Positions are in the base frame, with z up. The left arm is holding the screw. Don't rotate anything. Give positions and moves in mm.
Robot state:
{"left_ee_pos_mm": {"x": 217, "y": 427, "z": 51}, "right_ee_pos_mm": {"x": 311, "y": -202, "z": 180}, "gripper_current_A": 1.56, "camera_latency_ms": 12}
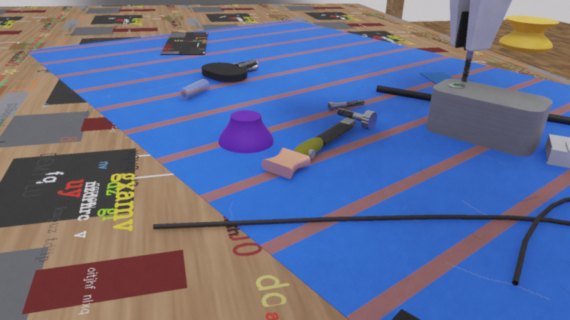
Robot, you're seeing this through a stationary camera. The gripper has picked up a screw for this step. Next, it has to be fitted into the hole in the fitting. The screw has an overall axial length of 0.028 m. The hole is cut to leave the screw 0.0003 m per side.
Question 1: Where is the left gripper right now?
{"x": 217, "y": 427, "z": 51}
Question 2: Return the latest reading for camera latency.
12 ms
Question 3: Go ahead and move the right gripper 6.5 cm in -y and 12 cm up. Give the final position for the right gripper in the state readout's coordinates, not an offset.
{"x": 311, "y": -267, "z": 300}
